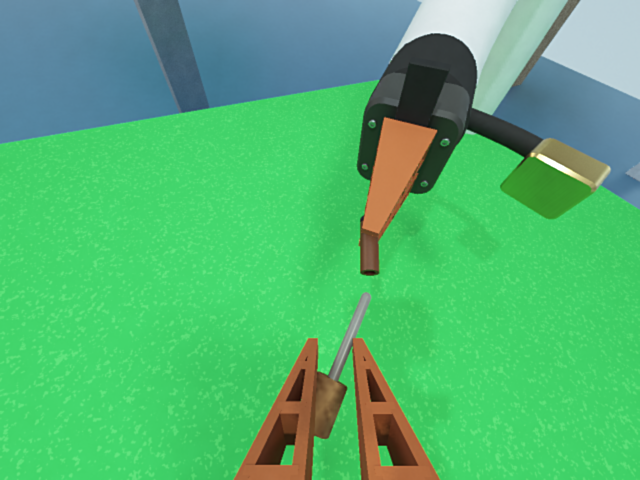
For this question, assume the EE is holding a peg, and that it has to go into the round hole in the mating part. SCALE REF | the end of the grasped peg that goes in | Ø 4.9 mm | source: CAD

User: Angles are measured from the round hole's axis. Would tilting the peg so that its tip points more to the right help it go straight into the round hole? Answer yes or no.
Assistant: no

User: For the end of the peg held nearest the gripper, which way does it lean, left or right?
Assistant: left

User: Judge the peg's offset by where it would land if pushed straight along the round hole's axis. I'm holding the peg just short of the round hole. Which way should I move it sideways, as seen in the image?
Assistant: Right.

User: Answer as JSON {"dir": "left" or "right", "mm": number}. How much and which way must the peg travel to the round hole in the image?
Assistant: {"dir": "right", "mm": 0.9}
